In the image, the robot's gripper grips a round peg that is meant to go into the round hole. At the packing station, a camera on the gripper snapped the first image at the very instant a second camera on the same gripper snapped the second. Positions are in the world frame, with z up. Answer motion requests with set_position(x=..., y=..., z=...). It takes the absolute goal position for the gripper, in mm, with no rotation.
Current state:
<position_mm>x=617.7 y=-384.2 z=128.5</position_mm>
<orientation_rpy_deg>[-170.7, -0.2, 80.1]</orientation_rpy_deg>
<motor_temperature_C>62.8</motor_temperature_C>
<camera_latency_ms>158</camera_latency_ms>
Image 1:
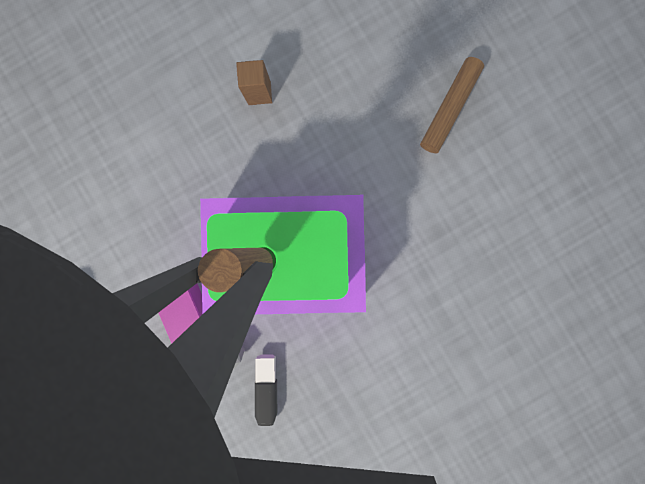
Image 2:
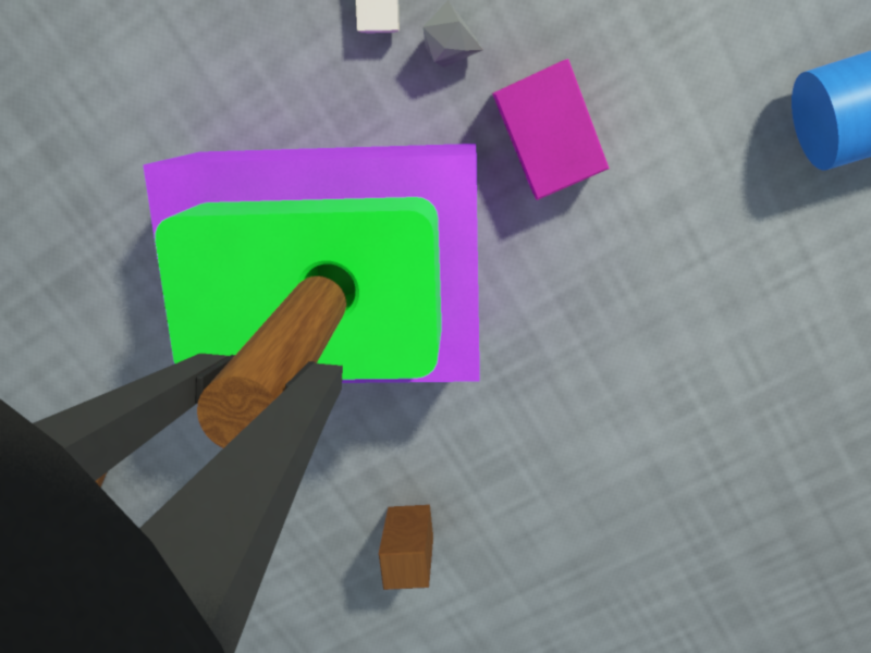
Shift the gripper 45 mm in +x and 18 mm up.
set_position(x=662.7, y=-384.2, z=146.5)
